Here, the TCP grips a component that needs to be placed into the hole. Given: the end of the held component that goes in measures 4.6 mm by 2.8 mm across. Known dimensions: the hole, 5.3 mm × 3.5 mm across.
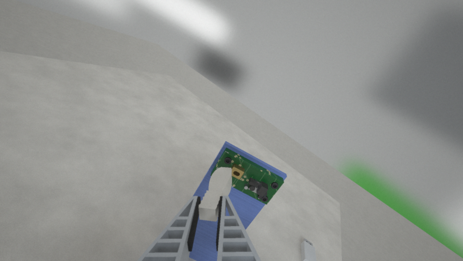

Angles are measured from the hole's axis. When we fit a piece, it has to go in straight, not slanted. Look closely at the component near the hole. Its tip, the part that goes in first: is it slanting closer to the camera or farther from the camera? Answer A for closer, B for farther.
B
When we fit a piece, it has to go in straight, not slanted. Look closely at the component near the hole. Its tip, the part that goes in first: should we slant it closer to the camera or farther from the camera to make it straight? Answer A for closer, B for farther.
A
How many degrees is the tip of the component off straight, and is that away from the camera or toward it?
2°, away from the camera
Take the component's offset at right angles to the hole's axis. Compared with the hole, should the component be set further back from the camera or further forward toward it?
Further back
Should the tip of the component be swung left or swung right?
It should be swung left.
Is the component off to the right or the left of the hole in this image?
The left
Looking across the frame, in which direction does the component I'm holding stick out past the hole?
To the left.
